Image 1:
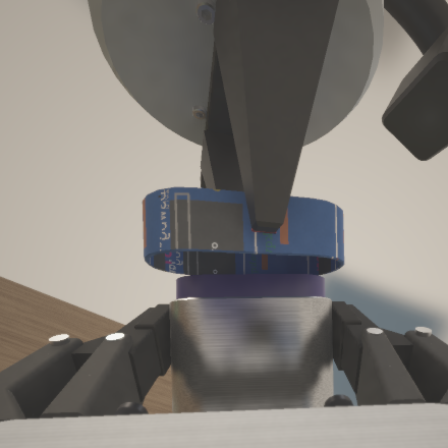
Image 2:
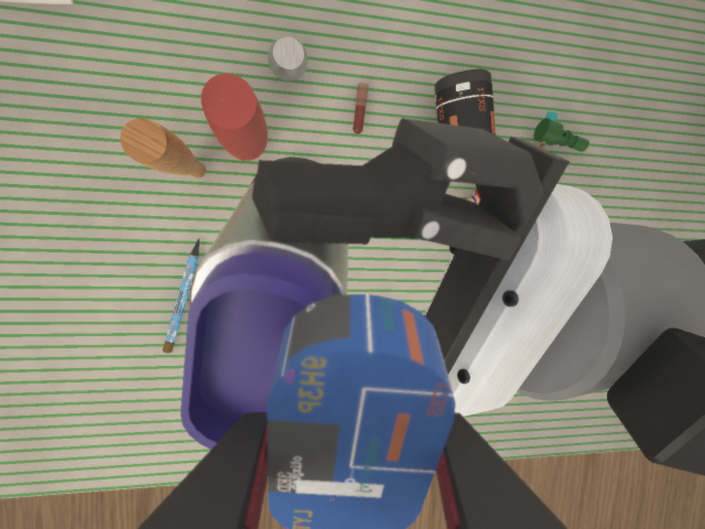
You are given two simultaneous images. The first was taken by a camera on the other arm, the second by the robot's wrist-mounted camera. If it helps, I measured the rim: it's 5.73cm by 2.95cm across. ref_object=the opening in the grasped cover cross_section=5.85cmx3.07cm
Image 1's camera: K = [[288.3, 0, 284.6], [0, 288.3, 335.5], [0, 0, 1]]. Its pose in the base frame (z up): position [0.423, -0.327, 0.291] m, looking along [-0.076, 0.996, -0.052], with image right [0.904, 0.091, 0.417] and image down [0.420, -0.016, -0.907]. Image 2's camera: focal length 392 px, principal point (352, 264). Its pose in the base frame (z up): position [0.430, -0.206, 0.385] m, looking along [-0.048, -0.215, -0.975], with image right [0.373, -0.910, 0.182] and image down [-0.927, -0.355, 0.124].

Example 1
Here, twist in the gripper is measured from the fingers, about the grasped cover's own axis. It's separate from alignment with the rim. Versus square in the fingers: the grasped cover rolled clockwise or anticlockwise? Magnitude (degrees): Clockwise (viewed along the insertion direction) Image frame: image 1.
5.9° clockwise

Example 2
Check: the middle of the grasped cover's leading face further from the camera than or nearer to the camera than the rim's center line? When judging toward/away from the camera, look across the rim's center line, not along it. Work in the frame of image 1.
nearer

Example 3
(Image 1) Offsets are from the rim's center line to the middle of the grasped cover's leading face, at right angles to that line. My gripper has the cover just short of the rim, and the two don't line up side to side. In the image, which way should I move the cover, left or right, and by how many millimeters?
Right, 0.7 mm

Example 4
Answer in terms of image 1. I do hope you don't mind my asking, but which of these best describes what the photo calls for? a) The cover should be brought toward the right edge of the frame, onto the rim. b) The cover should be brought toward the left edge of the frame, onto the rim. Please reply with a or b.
a

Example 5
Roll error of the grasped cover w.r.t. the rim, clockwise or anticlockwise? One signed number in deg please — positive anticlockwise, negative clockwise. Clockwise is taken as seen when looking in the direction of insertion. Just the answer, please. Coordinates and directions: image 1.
9.7
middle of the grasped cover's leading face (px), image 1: (249, 267)
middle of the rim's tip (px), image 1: (252, 281)
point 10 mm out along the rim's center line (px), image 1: (251, 256)
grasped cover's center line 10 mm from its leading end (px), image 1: (249, 235)
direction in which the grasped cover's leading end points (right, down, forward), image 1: [0.02, 1.00, 0.01]
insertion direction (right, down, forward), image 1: [0.02, 1.00, 0.01]
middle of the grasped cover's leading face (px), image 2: (352, 401)
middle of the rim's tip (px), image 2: (251, 381)
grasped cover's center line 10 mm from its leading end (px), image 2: (352, 440)
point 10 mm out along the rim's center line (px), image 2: (240, 420)
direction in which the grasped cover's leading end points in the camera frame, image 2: [0.00, -0.52, 0.86]
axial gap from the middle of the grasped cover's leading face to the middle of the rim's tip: 0.5 mm
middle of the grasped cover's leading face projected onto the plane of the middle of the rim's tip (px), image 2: (352, 399)
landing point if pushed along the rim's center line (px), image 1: (249, 268)
